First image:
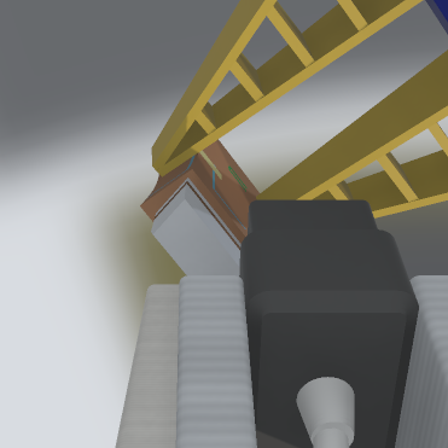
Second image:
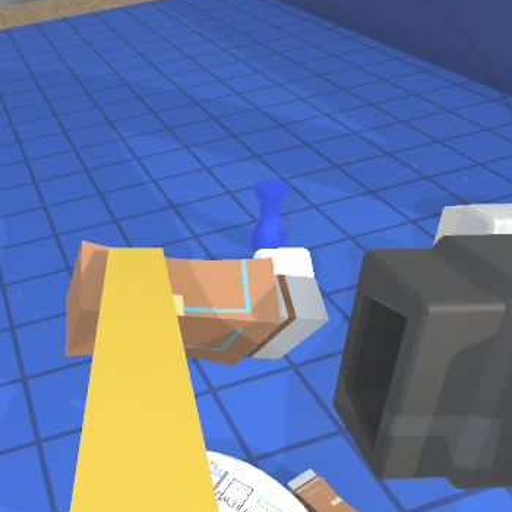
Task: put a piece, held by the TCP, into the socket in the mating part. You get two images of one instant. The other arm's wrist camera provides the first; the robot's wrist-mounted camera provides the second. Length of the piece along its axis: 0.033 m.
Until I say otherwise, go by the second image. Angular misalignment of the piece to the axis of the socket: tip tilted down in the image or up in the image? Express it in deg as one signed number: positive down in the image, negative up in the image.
5
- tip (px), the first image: (197, 252)
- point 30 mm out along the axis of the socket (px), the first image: (283, 172)
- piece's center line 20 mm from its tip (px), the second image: (165, 308)
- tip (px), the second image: (300, 318)
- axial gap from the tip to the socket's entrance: 3.9 mm
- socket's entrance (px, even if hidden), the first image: (303, 277)
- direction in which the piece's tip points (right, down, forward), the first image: [-0.07, 0.42, -0.90]
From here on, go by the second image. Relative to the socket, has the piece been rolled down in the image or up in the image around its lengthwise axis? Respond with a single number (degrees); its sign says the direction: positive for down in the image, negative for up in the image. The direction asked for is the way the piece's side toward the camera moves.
38
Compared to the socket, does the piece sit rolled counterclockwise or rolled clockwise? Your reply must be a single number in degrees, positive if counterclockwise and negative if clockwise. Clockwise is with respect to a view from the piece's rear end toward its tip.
-38
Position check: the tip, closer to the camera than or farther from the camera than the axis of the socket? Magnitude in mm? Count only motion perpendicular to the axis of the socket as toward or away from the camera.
12.9 mm farther
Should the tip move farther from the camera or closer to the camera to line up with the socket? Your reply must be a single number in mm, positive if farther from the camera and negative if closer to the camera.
-12.9
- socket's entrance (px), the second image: (370, 363)
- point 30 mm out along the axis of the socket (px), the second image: (126, 371)
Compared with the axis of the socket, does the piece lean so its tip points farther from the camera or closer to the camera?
farther
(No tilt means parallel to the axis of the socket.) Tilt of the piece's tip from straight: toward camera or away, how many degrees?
Away, 8°
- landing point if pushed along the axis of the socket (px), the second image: (326, 317)
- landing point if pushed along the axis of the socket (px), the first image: (197, 268)
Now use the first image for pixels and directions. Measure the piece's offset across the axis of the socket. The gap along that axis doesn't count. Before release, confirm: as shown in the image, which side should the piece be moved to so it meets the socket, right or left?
Right
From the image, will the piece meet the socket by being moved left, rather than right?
No
